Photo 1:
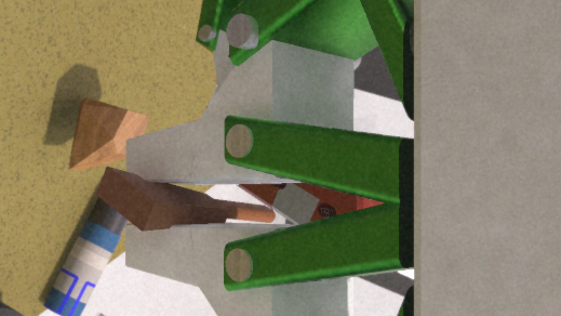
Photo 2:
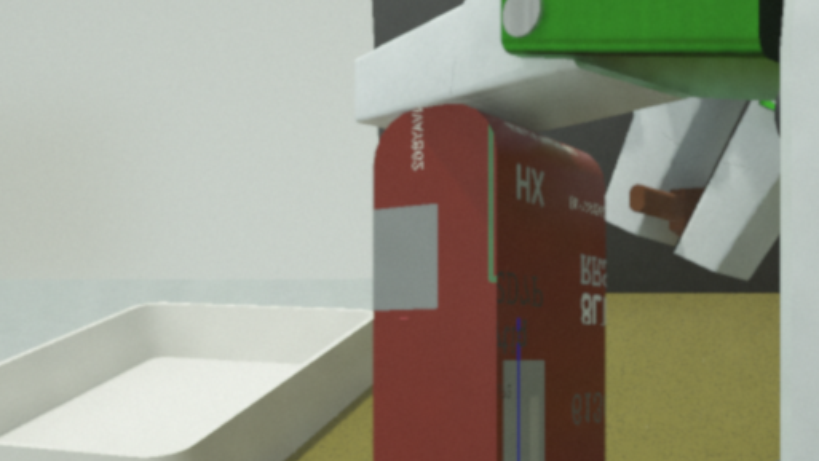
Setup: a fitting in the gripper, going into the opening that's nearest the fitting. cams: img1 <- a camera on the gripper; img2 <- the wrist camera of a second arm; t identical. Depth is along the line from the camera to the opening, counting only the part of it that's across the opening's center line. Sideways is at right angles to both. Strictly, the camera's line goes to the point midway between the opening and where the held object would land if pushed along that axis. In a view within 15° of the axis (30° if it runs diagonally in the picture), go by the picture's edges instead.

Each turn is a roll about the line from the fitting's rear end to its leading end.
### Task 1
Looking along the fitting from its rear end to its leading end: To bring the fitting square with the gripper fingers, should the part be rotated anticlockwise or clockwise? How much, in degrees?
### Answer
Anticlockwise, 27 degrees
